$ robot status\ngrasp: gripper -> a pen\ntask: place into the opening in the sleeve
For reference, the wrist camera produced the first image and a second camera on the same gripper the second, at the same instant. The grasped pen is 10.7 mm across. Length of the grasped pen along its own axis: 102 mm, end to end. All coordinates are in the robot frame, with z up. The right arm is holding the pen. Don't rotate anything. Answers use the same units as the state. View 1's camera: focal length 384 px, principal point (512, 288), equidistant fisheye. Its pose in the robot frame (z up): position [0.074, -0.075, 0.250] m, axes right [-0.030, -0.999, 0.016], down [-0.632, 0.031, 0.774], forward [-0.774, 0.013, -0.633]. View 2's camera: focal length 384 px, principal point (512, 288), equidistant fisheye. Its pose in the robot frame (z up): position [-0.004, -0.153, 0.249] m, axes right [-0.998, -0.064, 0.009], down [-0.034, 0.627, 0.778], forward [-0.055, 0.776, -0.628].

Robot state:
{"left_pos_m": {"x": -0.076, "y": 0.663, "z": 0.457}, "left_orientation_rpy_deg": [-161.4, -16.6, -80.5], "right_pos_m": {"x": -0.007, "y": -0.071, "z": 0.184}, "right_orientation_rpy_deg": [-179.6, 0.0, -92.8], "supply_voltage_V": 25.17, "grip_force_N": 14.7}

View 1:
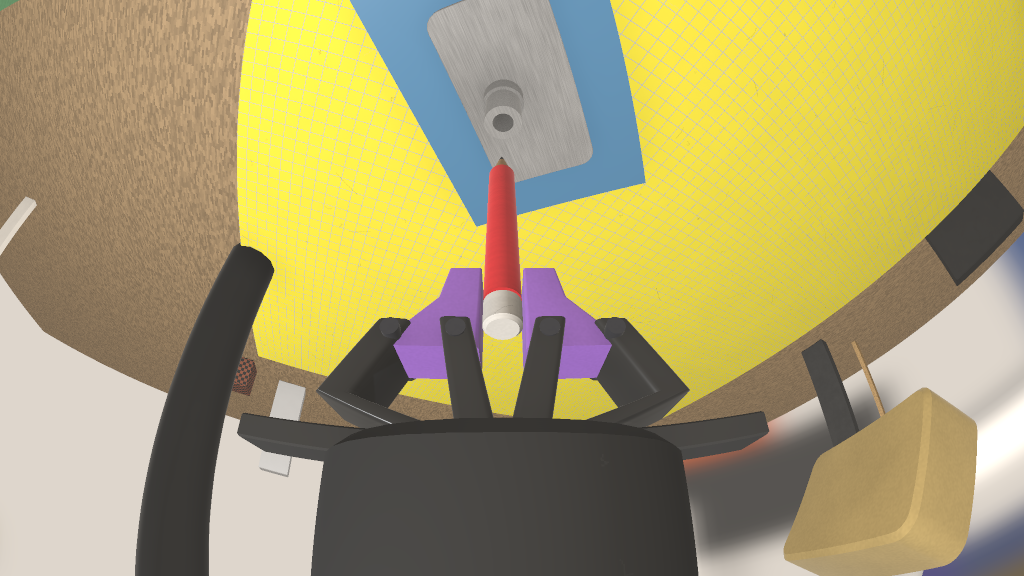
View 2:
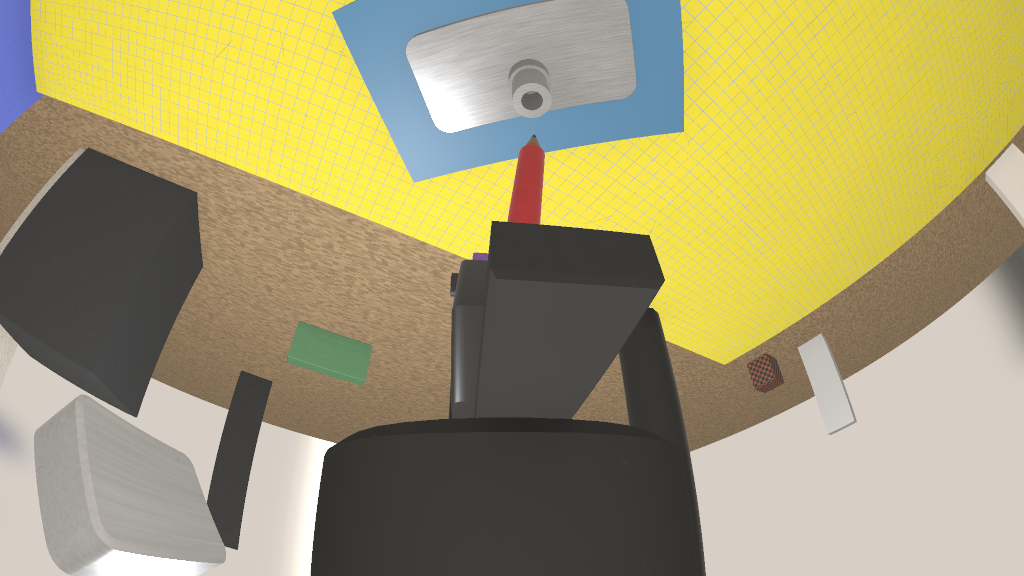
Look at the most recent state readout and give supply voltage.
25.17 V
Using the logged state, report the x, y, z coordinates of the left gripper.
{"x": -0.076, "y": 0.663, "z": 0.457}
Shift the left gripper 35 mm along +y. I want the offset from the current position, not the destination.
{"x": 0.000, "y": 0.035, "z": 0.000}
